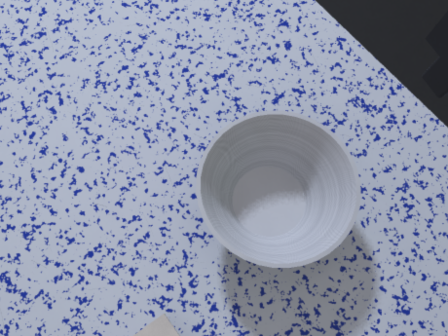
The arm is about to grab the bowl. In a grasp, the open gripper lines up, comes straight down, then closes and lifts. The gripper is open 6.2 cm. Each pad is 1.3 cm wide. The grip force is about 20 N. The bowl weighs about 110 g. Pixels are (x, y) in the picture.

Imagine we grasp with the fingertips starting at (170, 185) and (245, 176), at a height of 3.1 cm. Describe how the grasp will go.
It swings in the fingers, since they grip too far from its center of mass.
